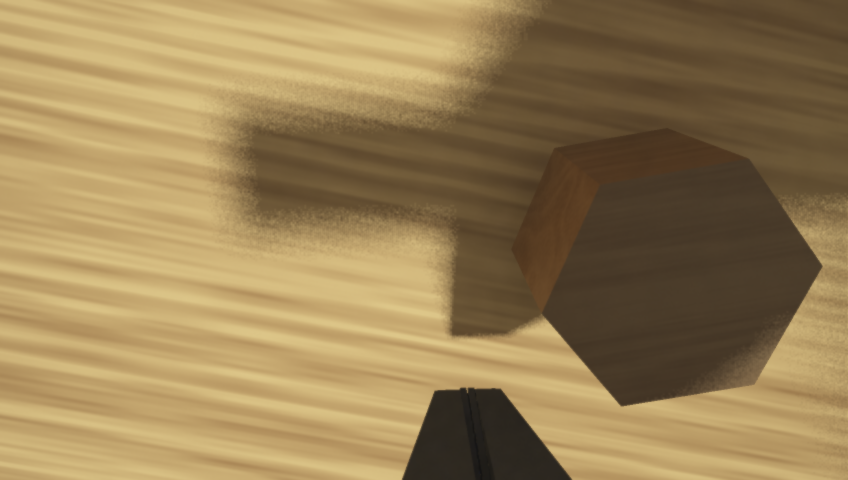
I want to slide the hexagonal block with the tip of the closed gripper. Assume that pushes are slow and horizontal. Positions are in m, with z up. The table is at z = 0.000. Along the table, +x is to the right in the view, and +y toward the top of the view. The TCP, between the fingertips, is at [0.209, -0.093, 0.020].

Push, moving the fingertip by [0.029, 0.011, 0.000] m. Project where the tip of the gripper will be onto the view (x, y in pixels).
[623, 343]

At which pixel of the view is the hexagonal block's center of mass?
[645, 256]

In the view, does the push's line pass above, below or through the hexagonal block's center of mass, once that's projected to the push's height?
Below it

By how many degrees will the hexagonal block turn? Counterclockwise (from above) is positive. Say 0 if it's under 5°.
26

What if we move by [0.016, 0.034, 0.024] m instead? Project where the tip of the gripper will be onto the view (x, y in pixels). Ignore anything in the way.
[598, 277]
